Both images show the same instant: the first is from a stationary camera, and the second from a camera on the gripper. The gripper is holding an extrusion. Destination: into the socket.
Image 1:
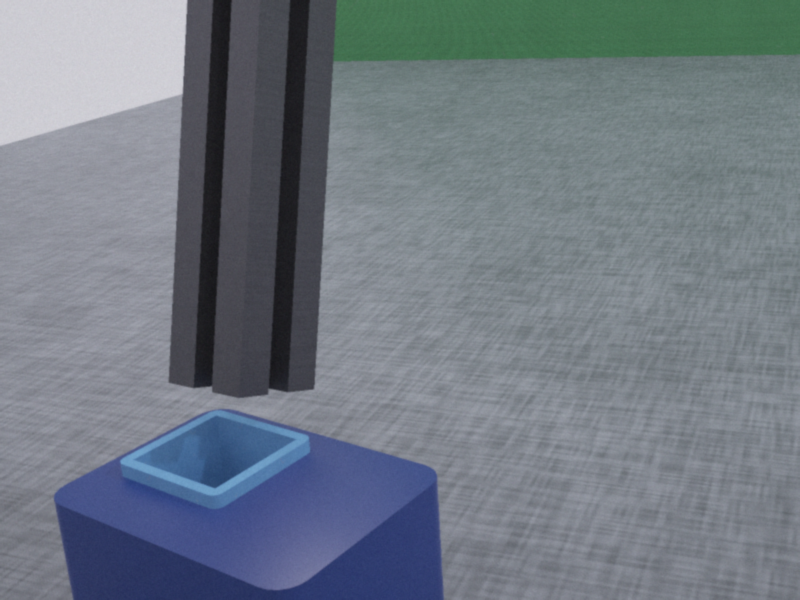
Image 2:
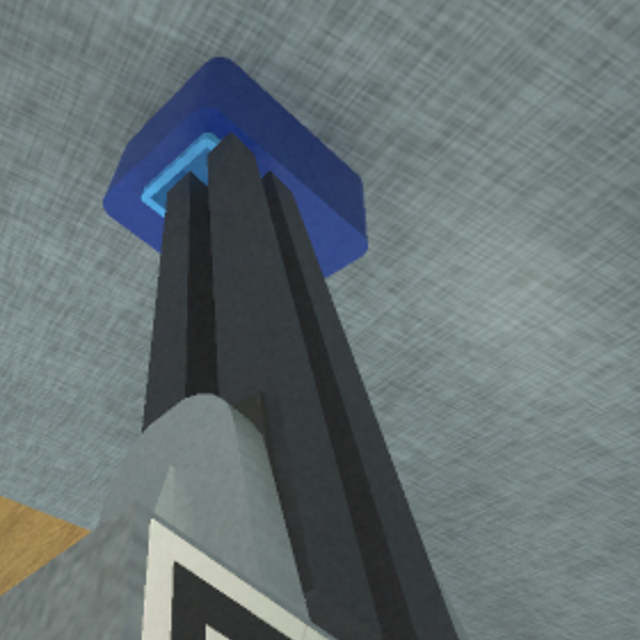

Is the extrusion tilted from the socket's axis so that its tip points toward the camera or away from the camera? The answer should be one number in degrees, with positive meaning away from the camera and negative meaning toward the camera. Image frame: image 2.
16

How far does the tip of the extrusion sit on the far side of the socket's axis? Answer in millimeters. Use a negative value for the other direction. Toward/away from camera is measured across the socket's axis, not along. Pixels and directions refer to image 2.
-10

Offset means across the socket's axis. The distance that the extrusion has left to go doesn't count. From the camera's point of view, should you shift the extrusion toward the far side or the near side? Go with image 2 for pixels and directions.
The far side

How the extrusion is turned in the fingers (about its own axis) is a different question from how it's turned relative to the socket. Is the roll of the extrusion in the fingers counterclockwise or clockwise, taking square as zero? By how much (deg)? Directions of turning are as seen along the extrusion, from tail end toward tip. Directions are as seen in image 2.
0°

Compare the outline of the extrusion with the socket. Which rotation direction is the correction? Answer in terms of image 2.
Counterclockwise

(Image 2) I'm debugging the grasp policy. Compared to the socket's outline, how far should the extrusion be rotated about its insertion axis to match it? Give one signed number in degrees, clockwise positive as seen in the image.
-3°
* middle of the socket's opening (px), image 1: [215, 449]
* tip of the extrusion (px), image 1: [242, 386]
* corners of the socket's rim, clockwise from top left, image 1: [133, 459], [216, 415], [296, 439], [215, 488]
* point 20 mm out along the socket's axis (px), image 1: [202, 351]
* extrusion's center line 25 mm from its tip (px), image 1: [248, 258]
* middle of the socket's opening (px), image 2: [209, 200]
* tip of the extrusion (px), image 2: [229, 191]
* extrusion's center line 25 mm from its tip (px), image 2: [235, 241]
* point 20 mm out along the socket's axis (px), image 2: [198, 253]
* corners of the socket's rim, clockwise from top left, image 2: [149, 198], [206, 147], [272, 202], [212, 246]
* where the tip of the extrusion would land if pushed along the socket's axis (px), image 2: [233, 170]
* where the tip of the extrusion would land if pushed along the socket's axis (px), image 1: [246, 425]
